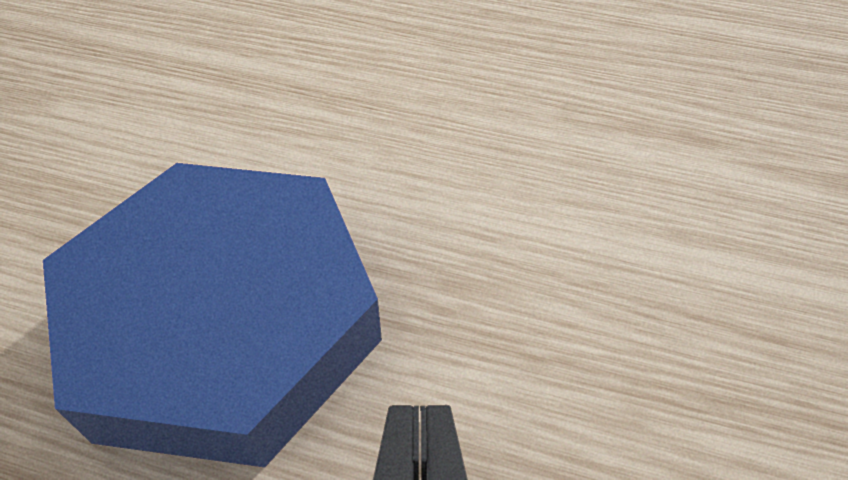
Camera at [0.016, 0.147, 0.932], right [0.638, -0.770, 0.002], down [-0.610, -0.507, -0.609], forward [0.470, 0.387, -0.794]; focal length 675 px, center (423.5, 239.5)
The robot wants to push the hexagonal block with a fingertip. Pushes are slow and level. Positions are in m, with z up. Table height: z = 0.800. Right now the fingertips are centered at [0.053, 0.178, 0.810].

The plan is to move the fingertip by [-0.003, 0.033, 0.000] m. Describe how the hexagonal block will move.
It slides along with almost no turn.

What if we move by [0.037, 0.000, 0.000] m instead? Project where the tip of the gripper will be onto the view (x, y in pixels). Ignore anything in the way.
[530, 299]

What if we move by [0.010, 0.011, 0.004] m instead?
[409, 344]
